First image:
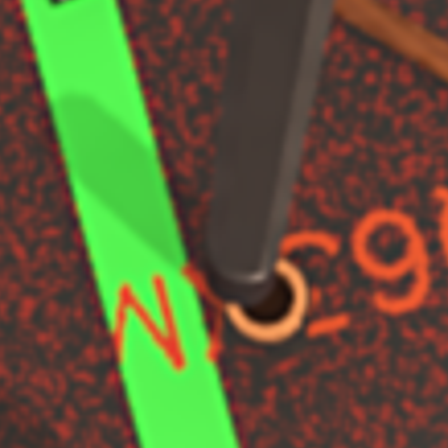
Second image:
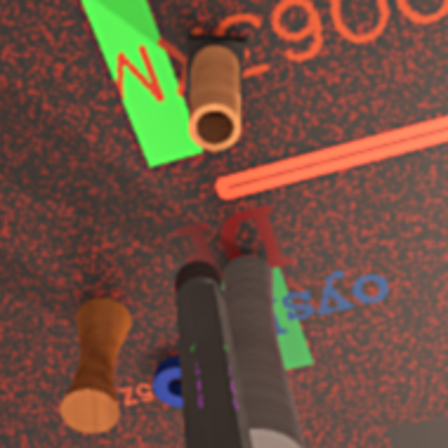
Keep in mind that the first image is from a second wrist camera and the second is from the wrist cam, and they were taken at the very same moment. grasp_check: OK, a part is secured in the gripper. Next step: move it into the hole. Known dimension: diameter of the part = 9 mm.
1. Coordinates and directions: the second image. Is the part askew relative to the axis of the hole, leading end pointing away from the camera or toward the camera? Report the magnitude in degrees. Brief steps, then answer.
If it were straight, the part would be seen about 37° from end-on
It's seen about 20° from end-on
Its tail end leans 37 - 20 = 17° toward the camera, so its leading end points away from the camera
Final answer: 17 degrees away
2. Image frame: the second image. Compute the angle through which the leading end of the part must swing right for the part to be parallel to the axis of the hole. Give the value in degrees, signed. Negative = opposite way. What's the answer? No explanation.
3
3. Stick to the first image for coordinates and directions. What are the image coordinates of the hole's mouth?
[265, 297]
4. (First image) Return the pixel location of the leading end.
[238, 275]
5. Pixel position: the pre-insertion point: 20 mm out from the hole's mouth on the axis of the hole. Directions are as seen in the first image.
[265, 291]
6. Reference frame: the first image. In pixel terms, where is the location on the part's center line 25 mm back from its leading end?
[250, 199]
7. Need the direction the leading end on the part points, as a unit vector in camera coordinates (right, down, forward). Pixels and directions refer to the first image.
[0.00, 0.37, 0.93]
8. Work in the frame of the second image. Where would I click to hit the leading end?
[197, 281]
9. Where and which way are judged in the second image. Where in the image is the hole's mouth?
[214, 127]
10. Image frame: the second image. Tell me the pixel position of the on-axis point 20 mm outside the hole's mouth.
[214, 169]
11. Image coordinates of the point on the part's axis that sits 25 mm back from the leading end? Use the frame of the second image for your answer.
[204, 331]
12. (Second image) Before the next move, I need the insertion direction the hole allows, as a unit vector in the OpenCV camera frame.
[0.08, -0.53, 0.85]
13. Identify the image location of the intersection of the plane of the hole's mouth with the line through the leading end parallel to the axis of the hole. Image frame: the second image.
[202, 128]
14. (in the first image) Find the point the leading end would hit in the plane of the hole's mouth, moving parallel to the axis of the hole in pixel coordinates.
[247, 297]
